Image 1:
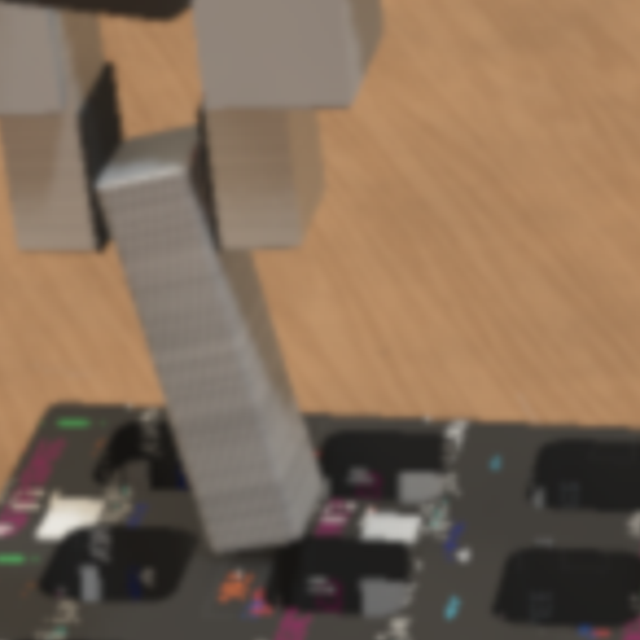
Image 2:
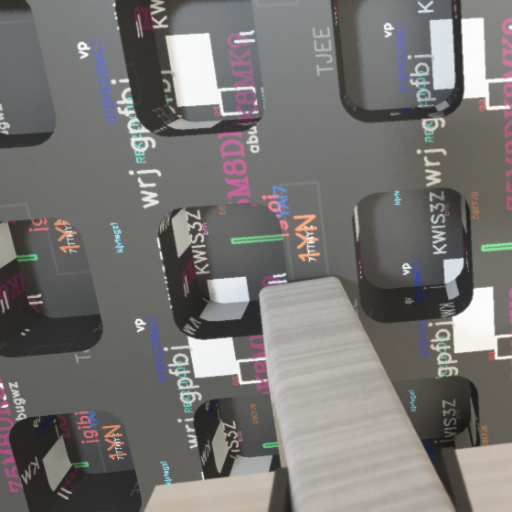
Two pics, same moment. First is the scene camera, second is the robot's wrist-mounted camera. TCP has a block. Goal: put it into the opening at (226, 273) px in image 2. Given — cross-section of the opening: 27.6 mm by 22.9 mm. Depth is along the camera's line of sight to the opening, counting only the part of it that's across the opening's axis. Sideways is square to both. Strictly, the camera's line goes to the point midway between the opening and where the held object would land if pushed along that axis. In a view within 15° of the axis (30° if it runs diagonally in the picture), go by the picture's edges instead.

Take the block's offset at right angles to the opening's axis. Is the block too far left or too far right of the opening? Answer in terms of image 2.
right
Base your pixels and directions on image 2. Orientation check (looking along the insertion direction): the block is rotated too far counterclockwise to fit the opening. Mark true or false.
False
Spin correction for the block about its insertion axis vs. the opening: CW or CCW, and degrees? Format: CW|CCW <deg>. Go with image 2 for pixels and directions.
CCW 2
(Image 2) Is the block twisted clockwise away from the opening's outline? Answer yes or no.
Yes
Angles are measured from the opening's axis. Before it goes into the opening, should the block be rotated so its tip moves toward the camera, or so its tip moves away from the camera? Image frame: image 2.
It should be rotated so its tip moves toward the camera.
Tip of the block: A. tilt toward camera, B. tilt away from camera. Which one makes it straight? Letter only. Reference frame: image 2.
A
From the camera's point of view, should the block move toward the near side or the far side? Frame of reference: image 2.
Toward the near side.
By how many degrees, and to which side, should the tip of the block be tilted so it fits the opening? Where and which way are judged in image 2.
13° to the right
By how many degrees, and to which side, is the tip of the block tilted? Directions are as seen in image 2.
13° to the left
